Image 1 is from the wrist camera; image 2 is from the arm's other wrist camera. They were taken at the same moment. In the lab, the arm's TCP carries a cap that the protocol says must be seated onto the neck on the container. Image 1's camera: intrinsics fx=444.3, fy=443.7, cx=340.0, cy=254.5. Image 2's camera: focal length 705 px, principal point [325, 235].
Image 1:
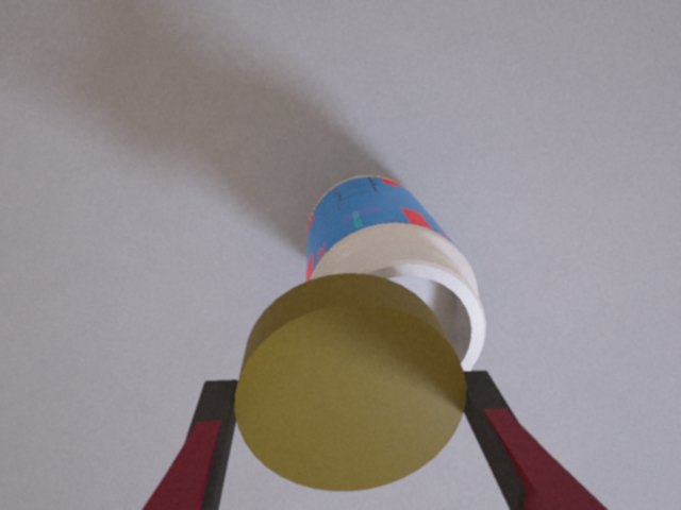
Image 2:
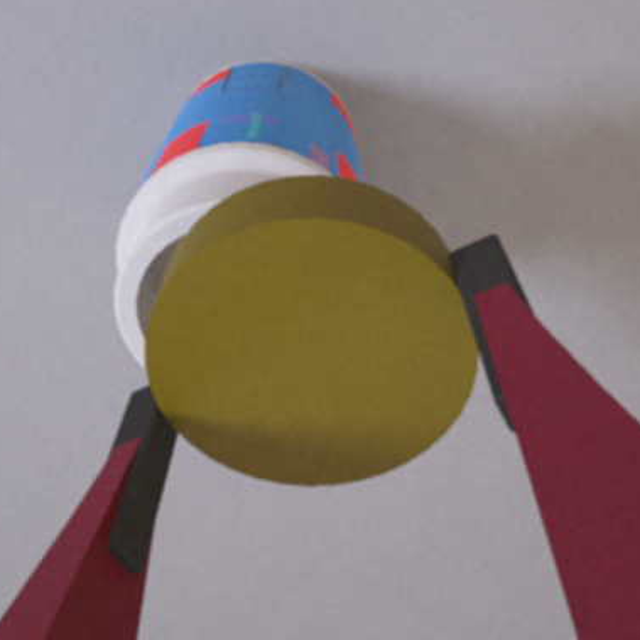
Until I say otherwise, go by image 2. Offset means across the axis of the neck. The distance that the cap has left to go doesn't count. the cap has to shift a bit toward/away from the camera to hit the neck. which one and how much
away, 11 mm
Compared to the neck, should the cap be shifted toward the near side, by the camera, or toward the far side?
Toward the far side, 11 mm.
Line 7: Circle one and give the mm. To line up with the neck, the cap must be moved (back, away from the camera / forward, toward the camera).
Back, away from the camera, 11 mm
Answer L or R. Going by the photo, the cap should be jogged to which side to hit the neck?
L
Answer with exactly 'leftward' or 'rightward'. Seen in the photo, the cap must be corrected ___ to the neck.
leftward
